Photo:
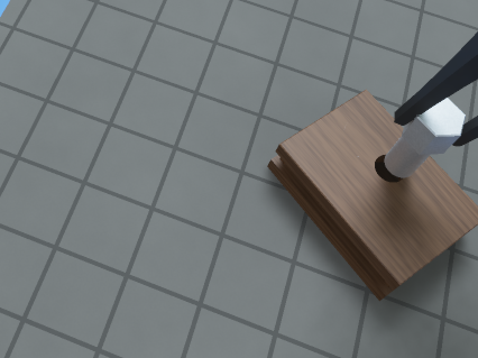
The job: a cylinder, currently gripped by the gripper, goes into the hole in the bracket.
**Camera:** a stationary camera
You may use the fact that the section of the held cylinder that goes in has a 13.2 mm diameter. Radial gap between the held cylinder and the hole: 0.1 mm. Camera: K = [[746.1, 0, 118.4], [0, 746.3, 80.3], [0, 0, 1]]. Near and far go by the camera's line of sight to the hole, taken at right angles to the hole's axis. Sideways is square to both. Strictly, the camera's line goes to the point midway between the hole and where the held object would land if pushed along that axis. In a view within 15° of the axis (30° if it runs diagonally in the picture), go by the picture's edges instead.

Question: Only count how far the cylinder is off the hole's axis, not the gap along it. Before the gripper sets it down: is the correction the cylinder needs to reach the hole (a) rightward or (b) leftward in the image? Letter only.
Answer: b

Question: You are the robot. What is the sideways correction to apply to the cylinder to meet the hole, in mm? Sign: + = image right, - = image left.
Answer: -1.8 mm

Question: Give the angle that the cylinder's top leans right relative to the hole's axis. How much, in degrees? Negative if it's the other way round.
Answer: 0

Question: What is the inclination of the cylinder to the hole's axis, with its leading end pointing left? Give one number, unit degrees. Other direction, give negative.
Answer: 0

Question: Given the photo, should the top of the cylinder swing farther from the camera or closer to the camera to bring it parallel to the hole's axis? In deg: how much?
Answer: 0°
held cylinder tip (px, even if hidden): (399, 164)
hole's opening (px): (389, 168)
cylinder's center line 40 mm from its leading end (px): (439, 118)
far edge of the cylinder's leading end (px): (406, 155)
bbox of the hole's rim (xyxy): [374, 154, 405, 182]
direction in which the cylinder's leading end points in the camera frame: [-0.07, 0.53, 0.84]
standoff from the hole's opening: 5.1 mm
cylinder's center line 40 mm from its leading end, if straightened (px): (439, 118)
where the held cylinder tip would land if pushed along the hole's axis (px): (394, 169)
